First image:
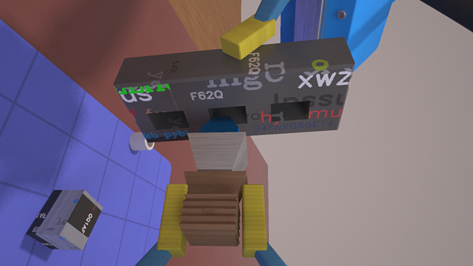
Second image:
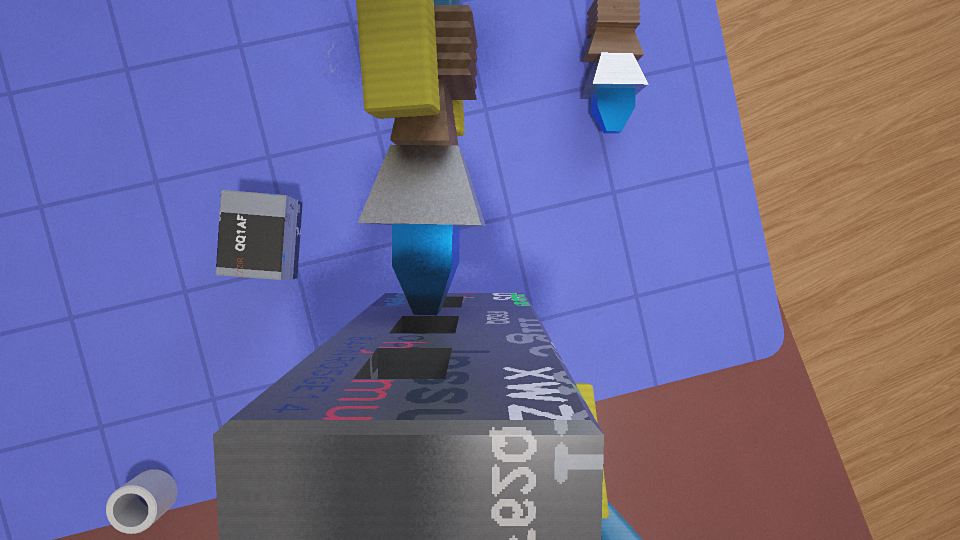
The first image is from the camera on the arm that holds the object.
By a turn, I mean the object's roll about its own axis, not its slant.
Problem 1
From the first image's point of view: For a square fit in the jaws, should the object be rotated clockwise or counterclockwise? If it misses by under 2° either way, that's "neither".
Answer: clockwise
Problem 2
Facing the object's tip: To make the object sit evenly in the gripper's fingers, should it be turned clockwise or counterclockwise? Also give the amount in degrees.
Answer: counterclockwise, 4°
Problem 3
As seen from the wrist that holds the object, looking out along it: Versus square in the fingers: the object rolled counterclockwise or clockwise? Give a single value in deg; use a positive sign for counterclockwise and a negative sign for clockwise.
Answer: +4
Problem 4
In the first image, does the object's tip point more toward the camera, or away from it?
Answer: away
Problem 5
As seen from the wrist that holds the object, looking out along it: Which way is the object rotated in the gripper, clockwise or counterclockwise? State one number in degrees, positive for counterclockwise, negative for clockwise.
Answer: +4
